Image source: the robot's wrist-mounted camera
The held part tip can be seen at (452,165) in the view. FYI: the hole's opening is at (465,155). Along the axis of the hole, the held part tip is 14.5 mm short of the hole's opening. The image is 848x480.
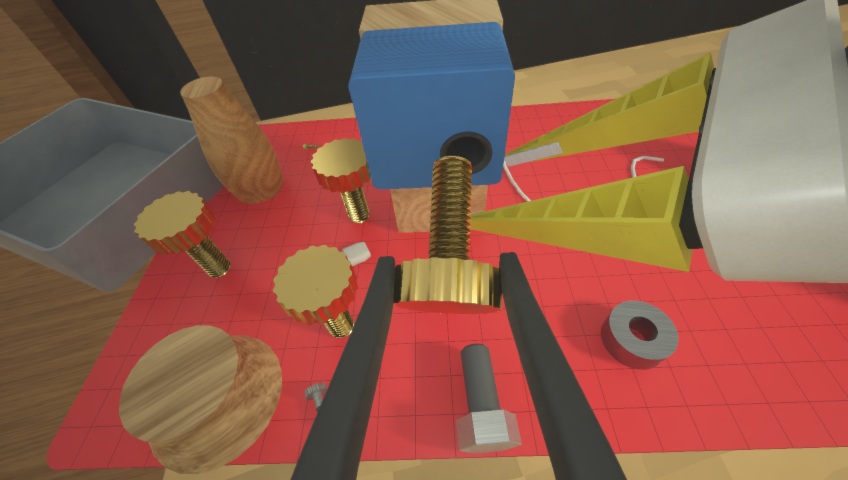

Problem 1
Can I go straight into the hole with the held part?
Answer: No. Tilt the held part's rear end 5.6 deg right and 20.6 deg closer to the camera, pivoting on its tip. Move the held part 7.3 mm right and 6.8 mm farther from the camera. Then slide it straight in.
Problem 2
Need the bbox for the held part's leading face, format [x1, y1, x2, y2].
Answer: [434, 155, 470, 173]
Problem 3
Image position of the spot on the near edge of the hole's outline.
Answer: (465,139)
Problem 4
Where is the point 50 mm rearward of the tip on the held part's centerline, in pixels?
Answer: (448,262)
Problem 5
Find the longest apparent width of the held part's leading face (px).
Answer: 36 px
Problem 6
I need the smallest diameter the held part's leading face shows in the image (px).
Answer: 18 px
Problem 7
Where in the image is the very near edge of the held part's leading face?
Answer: (450,155)
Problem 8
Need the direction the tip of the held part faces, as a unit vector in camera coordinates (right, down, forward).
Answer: [0.06, -0.95, 0.29]
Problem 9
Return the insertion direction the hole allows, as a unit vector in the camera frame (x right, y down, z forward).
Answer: [0.01, -0.79, 0.62]
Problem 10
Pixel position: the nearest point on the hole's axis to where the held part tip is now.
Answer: (467,173)
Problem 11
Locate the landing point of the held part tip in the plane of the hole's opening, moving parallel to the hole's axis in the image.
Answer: (451,146)
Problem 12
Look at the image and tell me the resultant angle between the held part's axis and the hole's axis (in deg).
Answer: 21.3 deg
